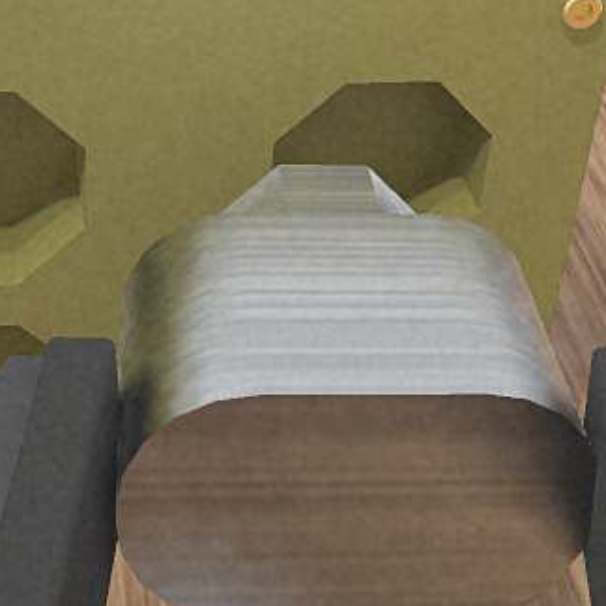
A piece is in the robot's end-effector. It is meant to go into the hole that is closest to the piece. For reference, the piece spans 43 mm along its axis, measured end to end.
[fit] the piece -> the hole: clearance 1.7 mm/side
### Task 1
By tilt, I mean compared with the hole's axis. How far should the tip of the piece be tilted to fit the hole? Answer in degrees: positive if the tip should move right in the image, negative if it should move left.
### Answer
-3.8°
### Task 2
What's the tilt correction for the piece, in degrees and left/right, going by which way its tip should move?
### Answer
3.8° left
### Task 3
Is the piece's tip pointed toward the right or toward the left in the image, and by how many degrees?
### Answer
Toward the right, 3.8°
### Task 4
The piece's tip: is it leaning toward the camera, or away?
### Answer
away
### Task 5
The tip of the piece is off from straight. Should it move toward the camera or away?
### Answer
toward
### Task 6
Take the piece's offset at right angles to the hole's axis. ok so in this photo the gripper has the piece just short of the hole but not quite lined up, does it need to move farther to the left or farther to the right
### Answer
farther to the right
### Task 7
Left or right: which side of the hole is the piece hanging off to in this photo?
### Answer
left
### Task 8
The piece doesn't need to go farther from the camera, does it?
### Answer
Yes, it does.
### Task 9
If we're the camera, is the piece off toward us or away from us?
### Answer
toward us
